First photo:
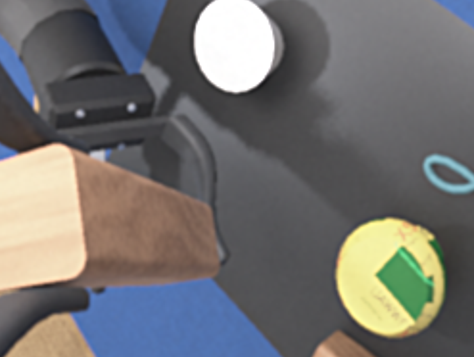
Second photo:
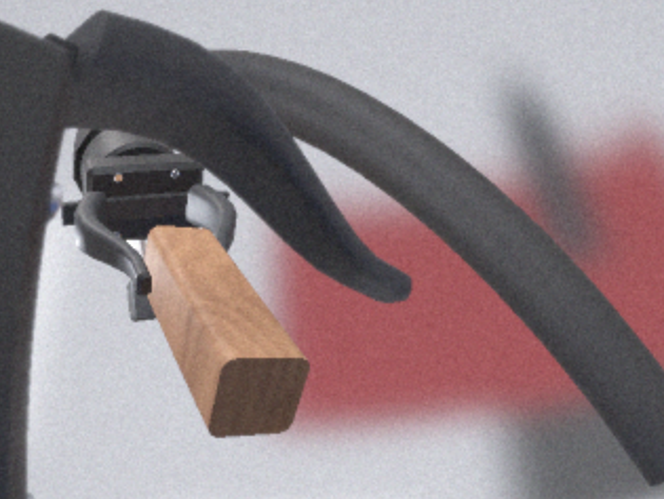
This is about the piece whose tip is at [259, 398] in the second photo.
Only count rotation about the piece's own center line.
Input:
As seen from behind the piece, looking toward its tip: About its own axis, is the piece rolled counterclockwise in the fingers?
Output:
yes
